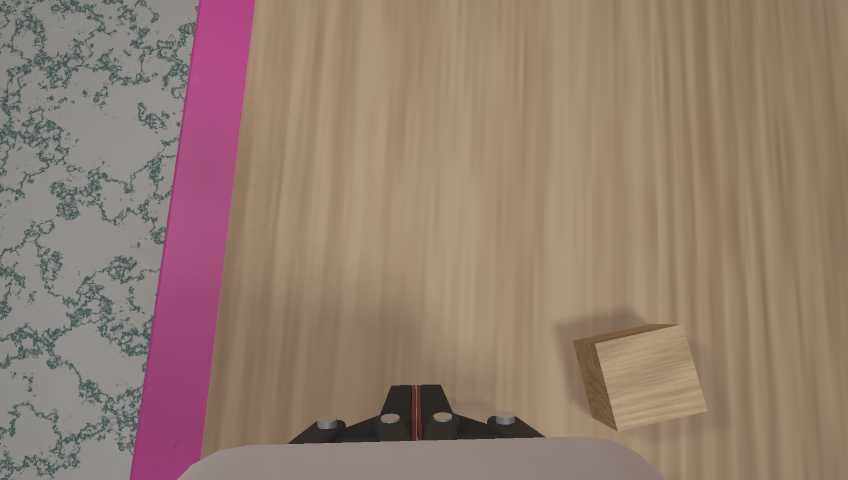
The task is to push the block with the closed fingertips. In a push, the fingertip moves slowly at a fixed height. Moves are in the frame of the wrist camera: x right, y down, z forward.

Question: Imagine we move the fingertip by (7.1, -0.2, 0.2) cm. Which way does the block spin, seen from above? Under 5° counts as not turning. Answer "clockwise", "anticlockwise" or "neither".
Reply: anticlockwise
